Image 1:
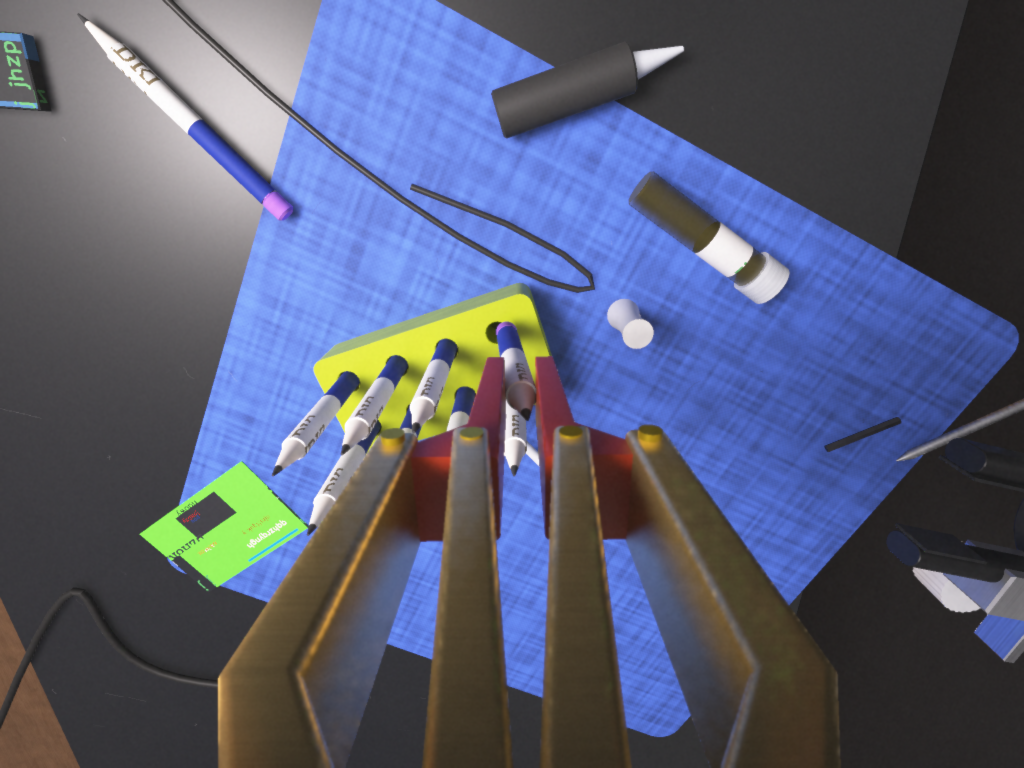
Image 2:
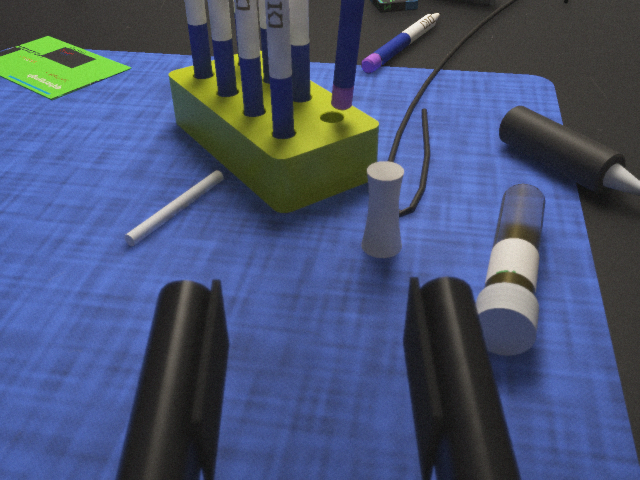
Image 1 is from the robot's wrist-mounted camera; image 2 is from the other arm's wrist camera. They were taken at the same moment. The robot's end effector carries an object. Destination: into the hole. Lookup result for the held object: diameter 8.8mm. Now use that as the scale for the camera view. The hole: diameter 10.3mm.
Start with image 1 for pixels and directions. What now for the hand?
Tilt the object's back end 3.4° to the left and 4.8° further from the camera, pivoting on its leading end. Shift the object 3.8 mm to the left and 3.2 mm further from the camera. Then guide it straight in.
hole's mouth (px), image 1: [497, 333]
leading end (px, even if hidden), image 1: [506, 331]
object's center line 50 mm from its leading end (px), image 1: [513, 361]
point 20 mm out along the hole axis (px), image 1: [495, 346]
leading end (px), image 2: [341, 106]
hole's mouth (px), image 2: [331, 116]
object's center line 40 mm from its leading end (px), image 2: [351, 12]
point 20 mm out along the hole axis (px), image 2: [331, 72]
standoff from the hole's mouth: 6.5 mm
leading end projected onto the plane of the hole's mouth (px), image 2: [341, 120]
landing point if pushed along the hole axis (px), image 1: [506, 327]
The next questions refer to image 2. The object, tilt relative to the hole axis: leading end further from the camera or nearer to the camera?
further
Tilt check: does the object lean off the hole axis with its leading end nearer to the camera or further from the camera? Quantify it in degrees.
further, 2.5°
